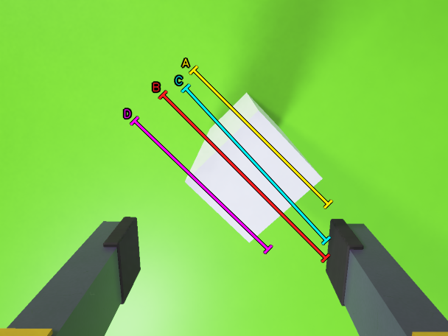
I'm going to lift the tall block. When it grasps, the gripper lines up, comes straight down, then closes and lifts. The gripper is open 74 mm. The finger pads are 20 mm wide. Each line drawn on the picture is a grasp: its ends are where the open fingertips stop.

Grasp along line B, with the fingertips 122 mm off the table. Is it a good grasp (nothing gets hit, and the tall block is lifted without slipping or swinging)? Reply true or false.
false
